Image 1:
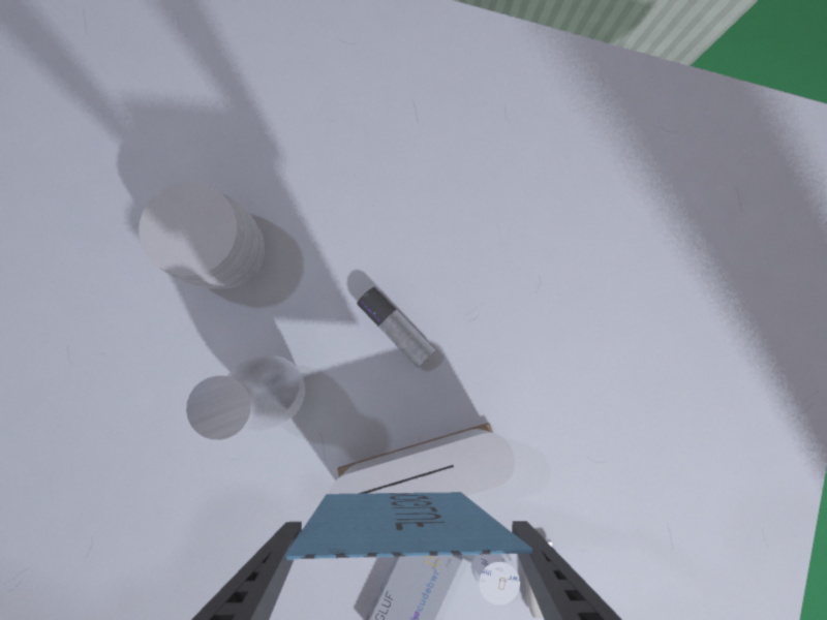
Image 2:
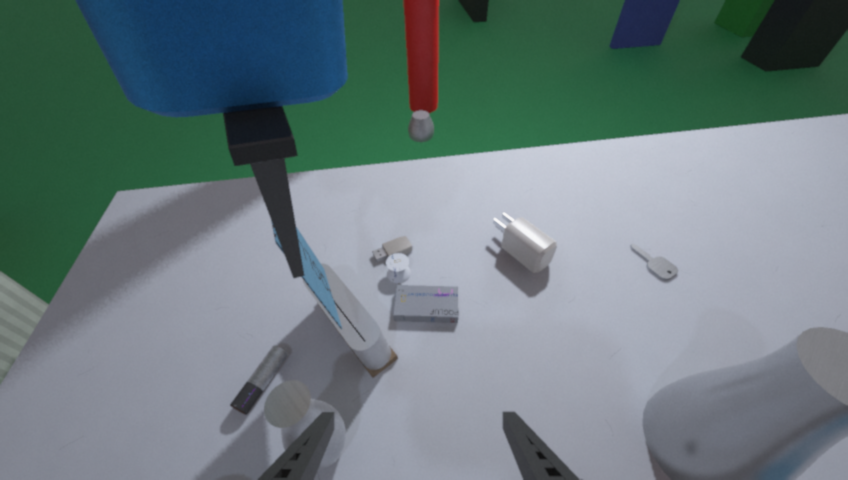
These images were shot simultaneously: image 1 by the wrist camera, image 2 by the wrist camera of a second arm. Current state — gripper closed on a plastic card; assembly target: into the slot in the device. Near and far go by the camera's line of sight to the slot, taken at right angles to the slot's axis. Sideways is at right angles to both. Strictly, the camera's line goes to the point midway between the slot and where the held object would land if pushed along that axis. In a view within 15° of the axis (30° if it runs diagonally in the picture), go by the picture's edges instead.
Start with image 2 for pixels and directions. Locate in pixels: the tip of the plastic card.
(332, 297)
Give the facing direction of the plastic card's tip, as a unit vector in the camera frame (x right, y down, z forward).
[0.18, 0.64, 0.75]
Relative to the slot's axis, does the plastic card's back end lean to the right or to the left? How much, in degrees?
Left, 1°
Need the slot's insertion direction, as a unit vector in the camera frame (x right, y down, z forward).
[0.12, 0.59, 0.80]
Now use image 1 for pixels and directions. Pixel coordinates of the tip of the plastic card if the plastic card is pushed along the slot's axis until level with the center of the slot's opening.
(397, 482)
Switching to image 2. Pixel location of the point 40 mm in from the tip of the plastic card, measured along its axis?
(307, 261)
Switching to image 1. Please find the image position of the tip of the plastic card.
(394, 494)
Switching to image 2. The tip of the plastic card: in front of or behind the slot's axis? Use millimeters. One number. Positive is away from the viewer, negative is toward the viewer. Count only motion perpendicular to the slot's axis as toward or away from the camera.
0.0
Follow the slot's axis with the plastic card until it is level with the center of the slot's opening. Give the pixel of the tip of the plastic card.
(344, 315)
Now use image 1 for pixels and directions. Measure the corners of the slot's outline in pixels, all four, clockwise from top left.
(341, 498), (450, 465), (451, 467), (342, 500)
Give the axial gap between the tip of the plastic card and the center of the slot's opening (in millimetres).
28.7 mm
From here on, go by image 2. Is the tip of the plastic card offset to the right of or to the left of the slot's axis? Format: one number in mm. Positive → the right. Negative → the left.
-0.2
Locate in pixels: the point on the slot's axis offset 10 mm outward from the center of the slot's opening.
(340, 309)
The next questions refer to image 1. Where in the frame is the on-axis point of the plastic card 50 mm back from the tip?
(401, 519)
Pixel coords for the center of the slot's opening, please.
(397, 482)
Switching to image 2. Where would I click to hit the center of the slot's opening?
(344, 315)
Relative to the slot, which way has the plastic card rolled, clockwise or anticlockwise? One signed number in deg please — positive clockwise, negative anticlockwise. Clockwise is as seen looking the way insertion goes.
16
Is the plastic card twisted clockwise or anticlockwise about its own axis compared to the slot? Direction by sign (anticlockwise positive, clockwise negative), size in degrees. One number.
-16
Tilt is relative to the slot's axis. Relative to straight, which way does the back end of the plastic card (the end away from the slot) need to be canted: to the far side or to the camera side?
Camera side
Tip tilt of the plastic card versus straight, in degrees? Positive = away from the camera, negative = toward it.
-5°
